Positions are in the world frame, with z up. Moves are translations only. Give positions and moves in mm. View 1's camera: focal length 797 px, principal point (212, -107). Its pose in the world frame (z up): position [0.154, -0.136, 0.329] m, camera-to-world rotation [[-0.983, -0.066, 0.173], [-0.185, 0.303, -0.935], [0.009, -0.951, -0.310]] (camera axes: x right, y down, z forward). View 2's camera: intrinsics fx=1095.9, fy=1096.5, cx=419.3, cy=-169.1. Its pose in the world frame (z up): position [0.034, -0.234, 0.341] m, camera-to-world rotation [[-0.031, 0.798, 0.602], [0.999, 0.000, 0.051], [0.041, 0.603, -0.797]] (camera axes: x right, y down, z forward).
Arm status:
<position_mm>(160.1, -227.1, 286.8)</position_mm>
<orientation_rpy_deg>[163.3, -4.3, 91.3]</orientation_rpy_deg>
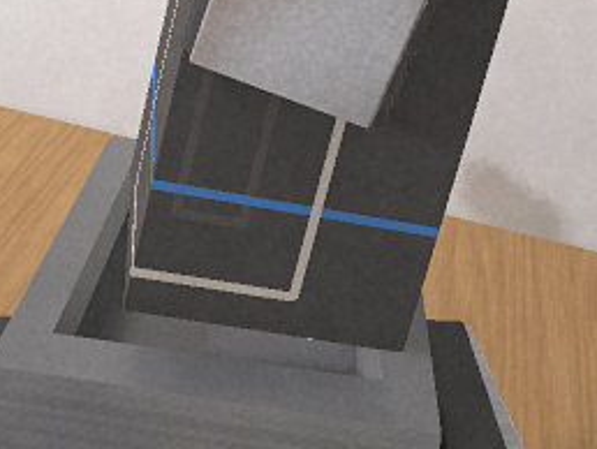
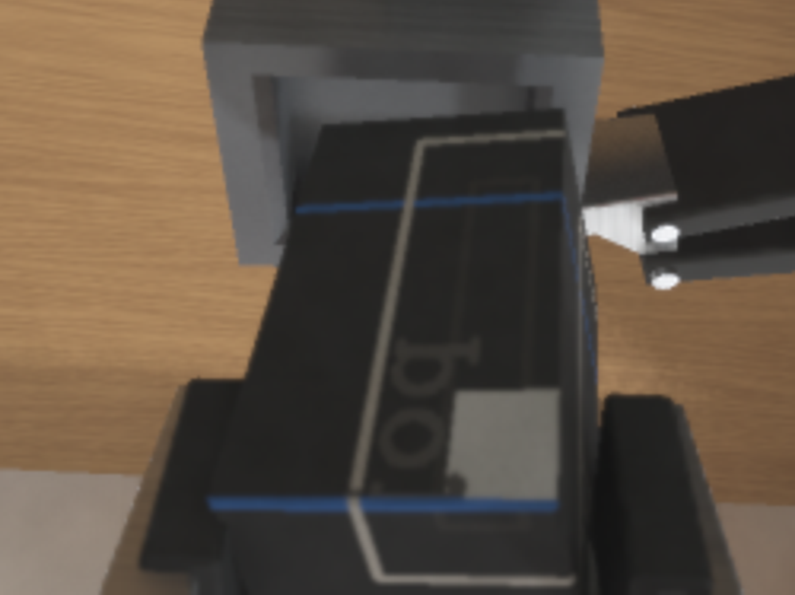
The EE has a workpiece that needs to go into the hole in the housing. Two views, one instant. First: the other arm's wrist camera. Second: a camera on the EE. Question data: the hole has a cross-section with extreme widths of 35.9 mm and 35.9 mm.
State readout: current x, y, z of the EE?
(160.1, -227.1, 286.8)
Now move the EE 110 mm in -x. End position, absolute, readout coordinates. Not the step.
(50.1, -227.1, 286.8)
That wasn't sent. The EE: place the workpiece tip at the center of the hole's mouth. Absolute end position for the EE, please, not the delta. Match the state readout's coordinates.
(163.2, -235.0, 278.9)
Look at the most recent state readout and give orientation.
[163.3, -4.3, 91.3]
